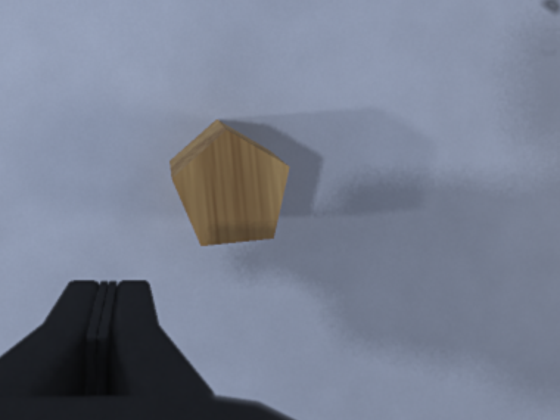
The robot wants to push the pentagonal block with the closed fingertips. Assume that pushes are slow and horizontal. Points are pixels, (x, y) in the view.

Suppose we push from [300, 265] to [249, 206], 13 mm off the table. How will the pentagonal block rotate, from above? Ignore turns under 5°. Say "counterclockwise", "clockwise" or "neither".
neither
